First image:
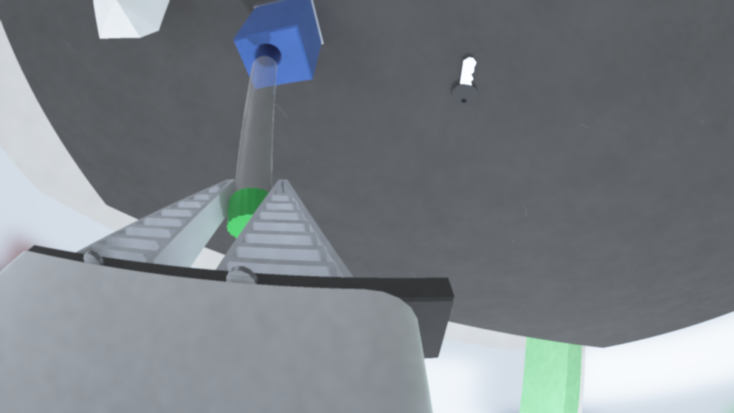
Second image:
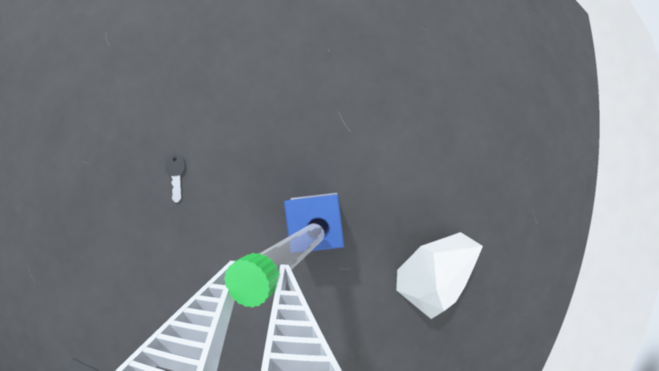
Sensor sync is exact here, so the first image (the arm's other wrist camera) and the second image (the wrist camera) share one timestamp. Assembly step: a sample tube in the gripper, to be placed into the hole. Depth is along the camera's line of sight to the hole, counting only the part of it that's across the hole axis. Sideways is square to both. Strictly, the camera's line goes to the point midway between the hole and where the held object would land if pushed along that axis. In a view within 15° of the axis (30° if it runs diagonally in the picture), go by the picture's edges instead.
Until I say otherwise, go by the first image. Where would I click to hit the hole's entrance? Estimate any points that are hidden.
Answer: [267, 55]
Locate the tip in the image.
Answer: [264, 66]
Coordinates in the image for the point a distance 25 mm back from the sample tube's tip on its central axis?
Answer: [261, 92]
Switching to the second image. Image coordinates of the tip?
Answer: [314, 233]
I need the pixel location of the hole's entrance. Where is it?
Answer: [318, 229]
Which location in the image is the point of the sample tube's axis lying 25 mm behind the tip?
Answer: [304, 241]
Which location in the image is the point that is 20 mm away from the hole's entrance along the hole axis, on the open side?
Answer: [317, 233]
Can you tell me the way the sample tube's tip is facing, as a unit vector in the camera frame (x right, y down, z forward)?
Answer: [0.17, -0.01, 0.98]
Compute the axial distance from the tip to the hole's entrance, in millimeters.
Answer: 12.7
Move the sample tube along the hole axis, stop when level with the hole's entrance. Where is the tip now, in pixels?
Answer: [315, 230]
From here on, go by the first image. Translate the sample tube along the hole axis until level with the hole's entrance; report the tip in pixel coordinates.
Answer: [270, 53]
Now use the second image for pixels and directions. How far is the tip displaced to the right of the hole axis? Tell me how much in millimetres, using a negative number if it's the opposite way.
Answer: -1.9
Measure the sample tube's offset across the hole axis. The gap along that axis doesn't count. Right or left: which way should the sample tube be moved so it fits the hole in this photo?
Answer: right
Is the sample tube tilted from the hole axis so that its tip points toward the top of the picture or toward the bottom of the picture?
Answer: Up
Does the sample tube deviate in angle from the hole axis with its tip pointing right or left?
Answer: Right
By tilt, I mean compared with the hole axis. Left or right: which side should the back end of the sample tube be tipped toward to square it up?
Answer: Right
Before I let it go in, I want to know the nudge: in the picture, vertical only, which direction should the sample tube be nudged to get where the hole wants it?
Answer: Up
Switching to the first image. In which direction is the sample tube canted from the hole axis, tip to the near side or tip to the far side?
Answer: Far side
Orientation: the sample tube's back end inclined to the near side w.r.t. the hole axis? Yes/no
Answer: Yes
